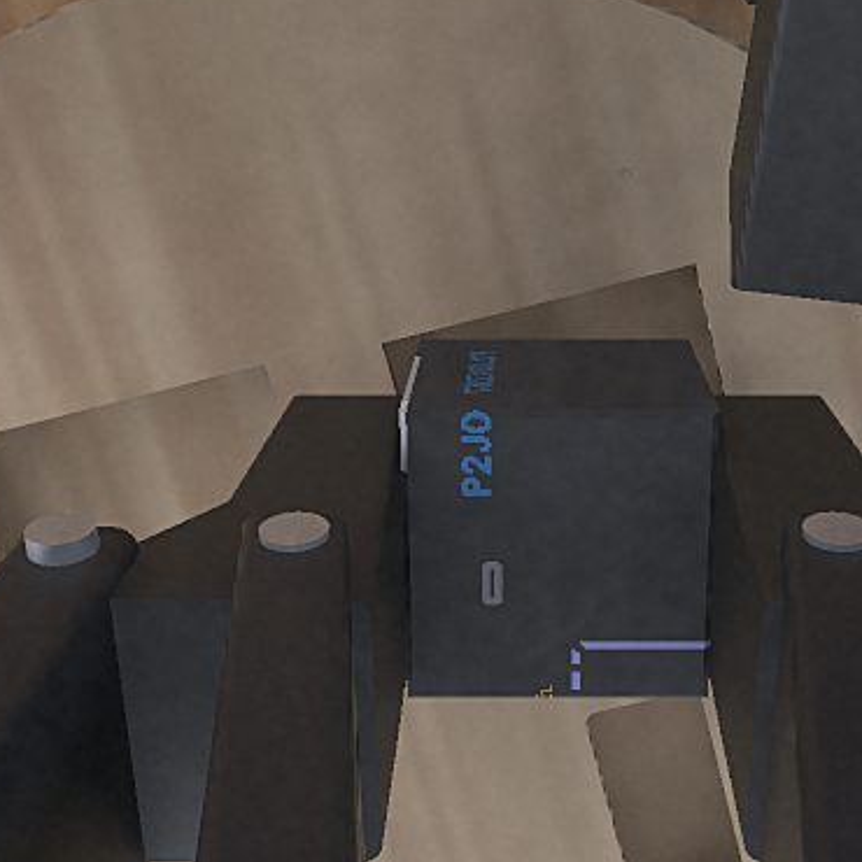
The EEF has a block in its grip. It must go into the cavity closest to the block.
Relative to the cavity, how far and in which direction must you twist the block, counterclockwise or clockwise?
Twist it 14° counterclockwise.
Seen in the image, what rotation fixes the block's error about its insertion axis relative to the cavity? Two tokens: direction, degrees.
anticlockwise 14
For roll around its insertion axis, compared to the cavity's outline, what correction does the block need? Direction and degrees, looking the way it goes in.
Counterclockwise 14°
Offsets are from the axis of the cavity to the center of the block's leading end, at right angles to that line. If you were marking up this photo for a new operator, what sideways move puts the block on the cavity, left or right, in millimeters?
Right, 2.2 mm
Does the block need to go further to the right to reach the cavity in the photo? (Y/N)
Y
